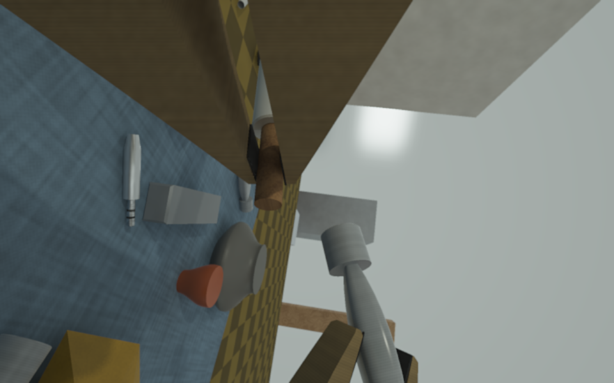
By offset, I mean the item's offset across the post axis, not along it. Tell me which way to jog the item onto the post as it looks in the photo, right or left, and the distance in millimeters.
Left, 23.6 millimeters

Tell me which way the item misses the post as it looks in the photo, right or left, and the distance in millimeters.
Right, 23.6 millimeters

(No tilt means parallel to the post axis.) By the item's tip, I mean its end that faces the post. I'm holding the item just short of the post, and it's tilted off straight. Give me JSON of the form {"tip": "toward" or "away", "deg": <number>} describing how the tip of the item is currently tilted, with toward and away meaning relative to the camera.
{"tip": "away", "deg": 5.4}

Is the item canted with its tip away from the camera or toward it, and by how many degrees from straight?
Tip away from the camera, 5.4°

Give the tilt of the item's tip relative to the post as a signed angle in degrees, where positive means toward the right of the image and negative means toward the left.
-10.7°

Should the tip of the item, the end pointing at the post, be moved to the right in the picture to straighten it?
Yes

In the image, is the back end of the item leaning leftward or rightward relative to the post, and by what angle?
Rightward, 10.7°

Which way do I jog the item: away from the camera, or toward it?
toward
